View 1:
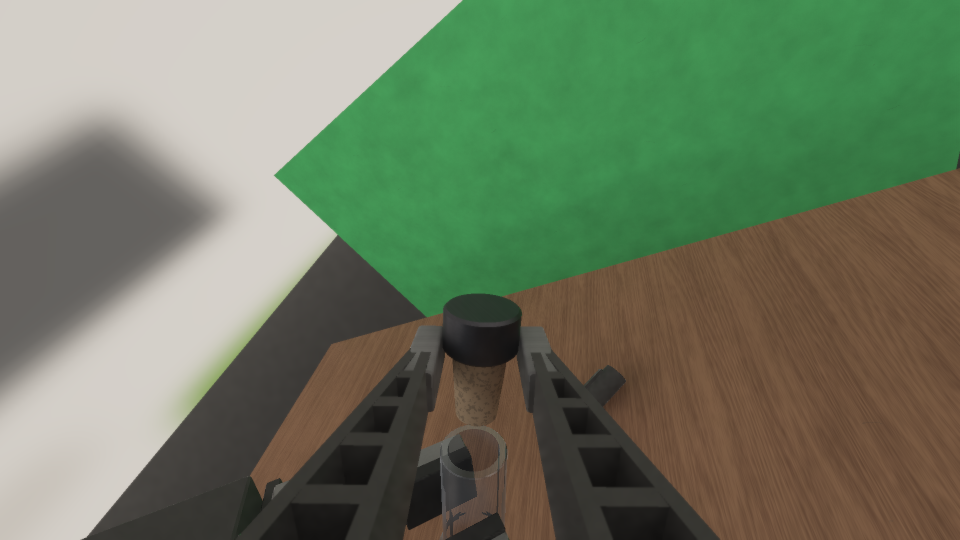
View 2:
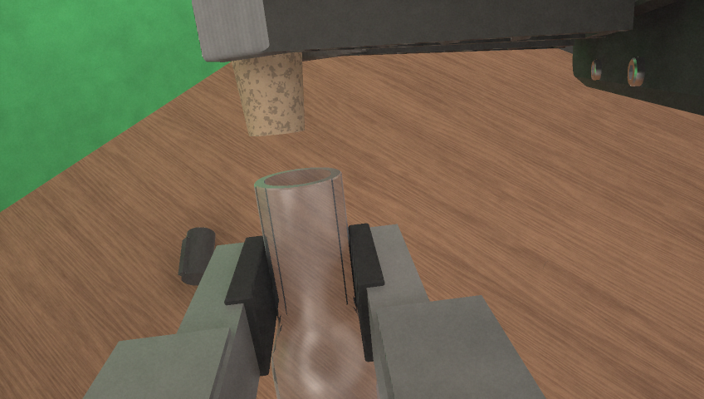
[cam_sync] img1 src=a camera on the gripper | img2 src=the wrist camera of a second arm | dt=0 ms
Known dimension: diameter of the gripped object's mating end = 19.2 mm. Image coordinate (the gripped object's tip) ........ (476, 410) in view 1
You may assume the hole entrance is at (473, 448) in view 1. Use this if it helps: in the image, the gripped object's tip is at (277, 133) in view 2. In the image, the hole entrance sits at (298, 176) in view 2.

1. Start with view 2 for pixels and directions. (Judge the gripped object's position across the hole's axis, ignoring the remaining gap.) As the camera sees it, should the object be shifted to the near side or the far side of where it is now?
the near side
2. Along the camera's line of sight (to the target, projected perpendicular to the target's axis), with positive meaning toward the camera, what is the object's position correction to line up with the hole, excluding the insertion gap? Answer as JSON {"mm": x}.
{"mm": 3.3}
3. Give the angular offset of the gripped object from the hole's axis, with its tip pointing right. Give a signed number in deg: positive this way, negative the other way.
-1.2
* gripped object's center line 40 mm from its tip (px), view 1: (482, 313)
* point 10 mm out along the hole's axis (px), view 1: (473, 426)
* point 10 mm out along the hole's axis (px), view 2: (292, 142)
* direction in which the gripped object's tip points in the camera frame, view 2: [0.09, 0.97, 0.23]
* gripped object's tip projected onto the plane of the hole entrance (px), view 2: (284, 176)
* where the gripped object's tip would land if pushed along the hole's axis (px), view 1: (476, 438)
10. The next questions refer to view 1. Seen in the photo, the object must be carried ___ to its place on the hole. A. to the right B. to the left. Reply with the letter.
B
